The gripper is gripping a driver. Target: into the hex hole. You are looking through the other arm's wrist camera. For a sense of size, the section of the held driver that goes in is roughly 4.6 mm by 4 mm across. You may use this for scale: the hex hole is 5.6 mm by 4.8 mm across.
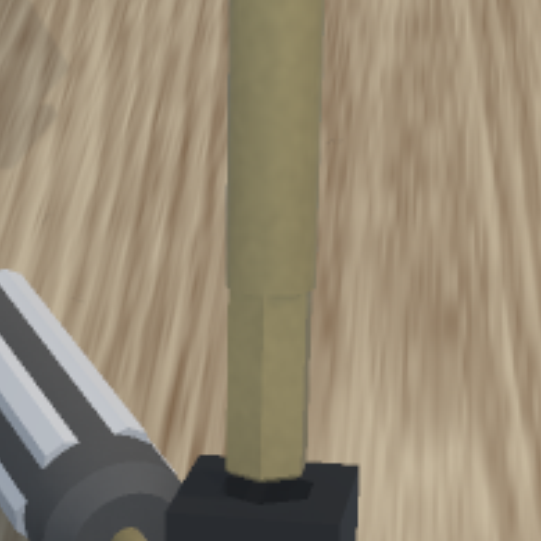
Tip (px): [266, 470]
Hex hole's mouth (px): [266, 487]
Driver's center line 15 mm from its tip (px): [272, 186]
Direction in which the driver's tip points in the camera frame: [-0.03, 0.91, 0.40]
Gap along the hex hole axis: 1.0 mm
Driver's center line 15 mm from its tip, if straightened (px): [272, 186]
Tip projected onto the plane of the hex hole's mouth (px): [266, 487]
